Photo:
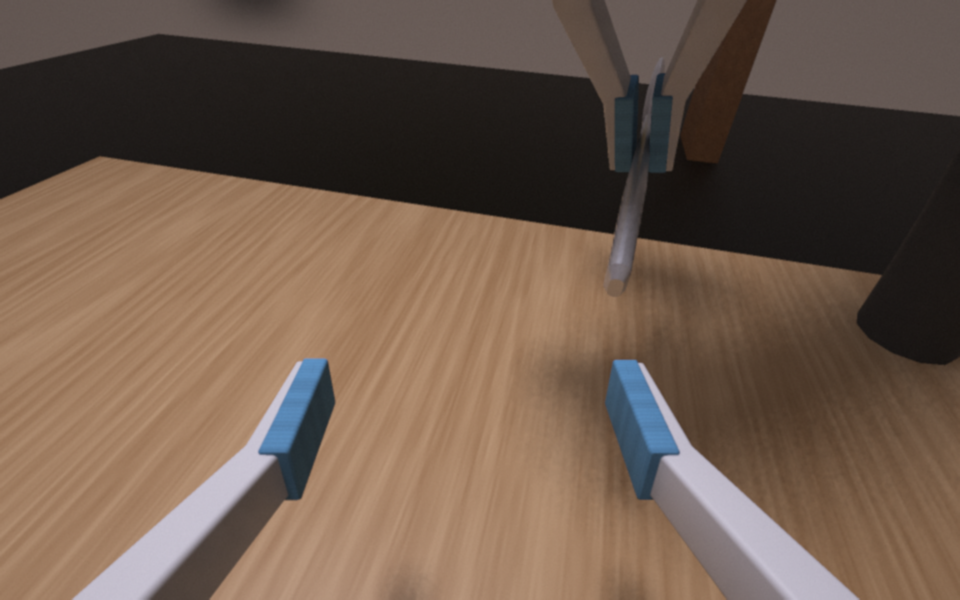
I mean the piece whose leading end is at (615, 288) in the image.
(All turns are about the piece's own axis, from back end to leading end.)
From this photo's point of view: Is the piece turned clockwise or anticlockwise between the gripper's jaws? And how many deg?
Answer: 10° clockwise
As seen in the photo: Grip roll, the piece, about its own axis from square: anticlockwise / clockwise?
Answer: clockwise
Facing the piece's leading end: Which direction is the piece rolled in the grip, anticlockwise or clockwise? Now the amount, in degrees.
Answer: 10° clockwise
